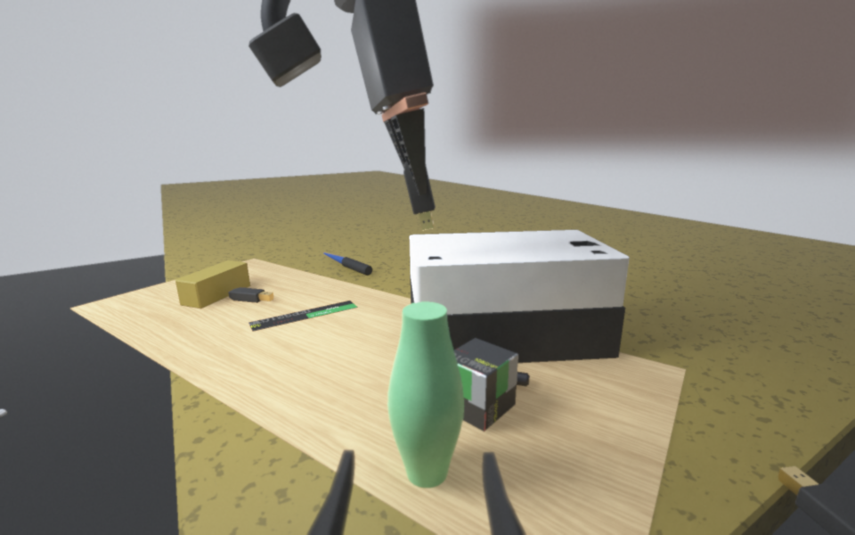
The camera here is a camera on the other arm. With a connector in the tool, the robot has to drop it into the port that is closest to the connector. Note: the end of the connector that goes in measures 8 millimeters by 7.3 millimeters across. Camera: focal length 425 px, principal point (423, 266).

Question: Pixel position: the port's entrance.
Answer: (434, 258)
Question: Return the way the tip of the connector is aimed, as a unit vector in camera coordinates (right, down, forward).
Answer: [0.23, 0.93, 0.30]
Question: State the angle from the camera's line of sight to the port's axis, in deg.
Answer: 74 degrees
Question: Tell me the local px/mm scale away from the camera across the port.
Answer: 0.4
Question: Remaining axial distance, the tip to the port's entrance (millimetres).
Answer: 20.8 mm
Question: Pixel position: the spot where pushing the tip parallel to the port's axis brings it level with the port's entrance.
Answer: (429, 257)
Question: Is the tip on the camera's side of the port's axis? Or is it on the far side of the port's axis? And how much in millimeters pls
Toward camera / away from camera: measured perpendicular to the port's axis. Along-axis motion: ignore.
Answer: Hard to tell from this view: probably between 6.0 mm to the camera's side and 5.0 mm to the far side. A closer look or another angle would help.
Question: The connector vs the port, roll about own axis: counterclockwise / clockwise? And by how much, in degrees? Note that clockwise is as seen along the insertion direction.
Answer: Unclear from this view: probably between 46 degrees clockwise and 5 degrees clockwise. I'd look again from closer, or from another side.
